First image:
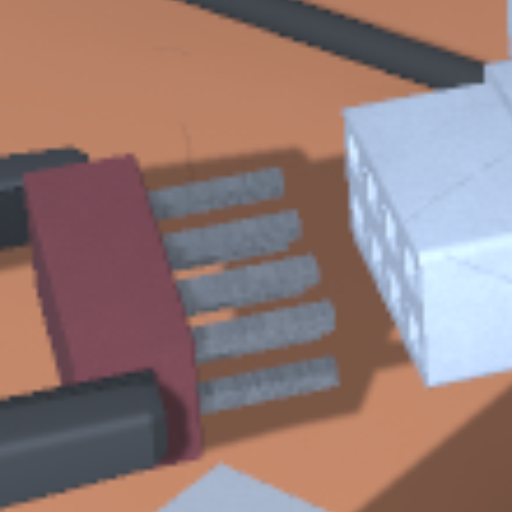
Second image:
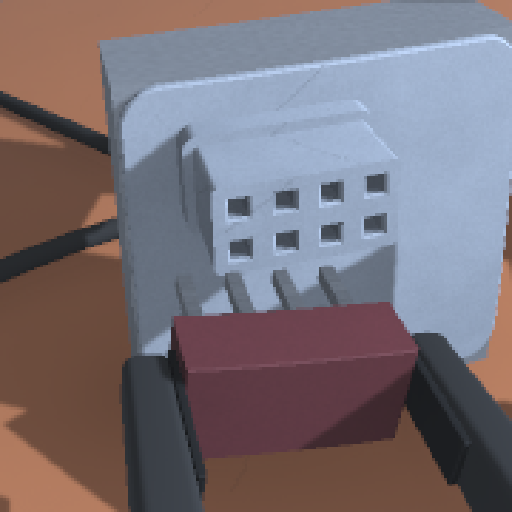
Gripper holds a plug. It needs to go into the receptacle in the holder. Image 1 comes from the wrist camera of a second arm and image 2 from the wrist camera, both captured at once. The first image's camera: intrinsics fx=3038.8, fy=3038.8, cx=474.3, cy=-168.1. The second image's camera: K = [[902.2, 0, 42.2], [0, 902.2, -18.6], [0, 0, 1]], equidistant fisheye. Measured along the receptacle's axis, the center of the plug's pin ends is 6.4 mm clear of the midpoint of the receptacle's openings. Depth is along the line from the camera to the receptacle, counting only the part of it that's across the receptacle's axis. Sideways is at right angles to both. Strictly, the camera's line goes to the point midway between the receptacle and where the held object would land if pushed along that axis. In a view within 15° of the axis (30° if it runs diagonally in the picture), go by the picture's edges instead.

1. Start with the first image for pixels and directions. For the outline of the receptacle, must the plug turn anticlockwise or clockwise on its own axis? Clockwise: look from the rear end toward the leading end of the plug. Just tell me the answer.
Anticlockwise
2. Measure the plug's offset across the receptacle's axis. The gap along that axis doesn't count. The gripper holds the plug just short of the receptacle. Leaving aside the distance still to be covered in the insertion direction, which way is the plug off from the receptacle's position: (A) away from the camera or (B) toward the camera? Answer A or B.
A
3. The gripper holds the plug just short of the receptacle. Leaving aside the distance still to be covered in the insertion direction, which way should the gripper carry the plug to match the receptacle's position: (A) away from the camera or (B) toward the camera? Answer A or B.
B
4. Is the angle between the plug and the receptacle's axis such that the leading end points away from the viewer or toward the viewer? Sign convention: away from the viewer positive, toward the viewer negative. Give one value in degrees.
0
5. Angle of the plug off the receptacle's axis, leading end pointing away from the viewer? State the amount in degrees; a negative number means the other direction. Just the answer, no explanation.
0
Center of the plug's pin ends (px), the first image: (308, 273)
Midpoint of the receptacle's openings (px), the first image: (383, 243)
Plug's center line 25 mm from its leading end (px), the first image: (88, 317)
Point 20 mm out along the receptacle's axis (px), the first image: (202, 279)
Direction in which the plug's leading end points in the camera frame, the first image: [0.96, -0.16, 0.23]
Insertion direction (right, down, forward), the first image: [0.96, -0.16, 0.23]
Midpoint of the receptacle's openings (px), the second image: (308, 218)
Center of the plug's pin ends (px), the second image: (252, 297)
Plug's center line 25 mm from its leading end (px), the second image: (291, 392)
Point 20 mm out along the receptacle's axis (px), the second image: (346, 282)
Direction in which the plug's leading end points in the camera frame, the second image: [-0.02, -0.24, 0.97]
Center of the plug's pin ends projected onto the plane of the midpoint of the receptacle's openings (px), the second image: (244, 276)
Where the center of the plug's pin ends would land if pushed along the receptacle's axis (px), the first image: (363, 262)
